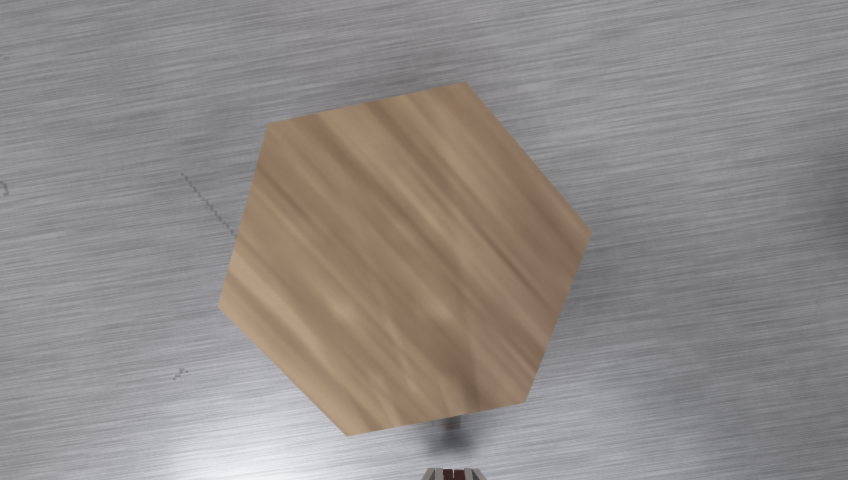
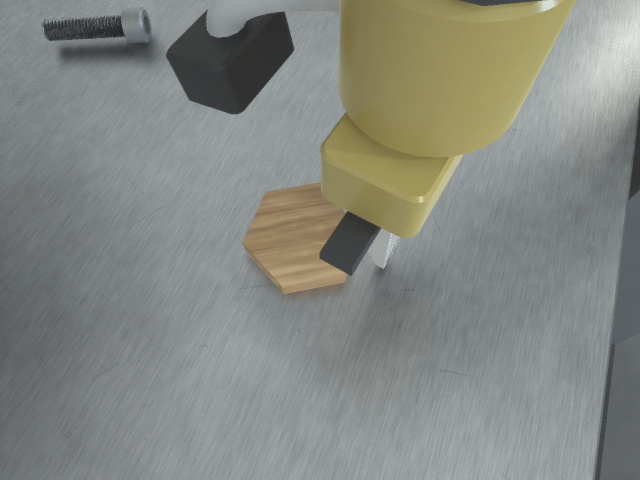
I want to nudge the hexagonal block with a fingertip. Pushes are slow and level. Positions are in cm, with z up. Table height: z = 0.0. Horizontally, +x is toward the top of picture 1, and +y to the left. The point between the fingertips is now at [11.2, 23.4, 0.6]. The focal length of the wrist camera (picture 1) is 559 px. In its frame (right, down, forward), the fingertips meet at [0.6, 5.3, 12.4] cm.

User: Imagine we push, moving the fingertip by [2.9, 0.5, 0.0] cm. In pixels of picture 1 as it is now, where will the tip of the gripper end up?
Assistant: [428, 355]

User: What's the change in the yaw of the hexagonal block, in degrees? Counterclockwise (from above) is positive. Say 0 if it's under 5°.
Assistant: 0

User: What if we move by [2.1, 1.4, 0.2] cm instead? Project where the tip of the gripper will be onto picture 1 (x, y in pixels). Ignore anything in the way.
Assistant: [389, 391]
